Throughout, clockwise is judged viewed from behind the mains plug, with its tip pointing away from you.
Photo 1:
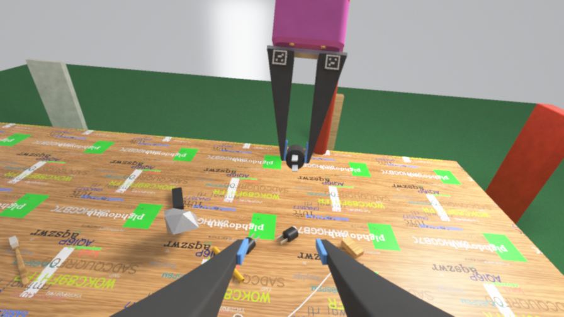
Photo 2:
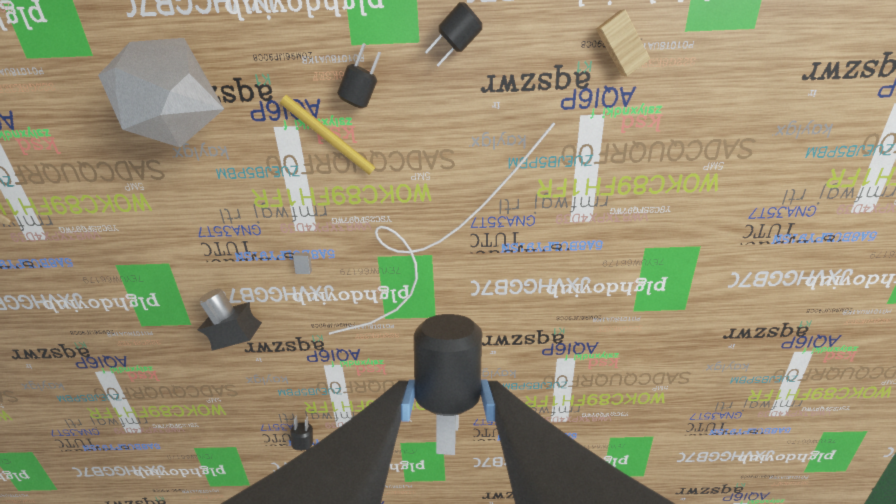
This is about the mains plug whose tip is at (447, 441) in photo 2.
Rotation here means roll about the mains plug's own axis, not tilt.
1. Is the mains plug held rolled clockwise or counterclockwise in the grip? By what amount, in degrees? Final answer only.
6 degrees clockwise
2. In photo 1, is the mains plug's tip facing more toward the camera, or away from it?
Toward
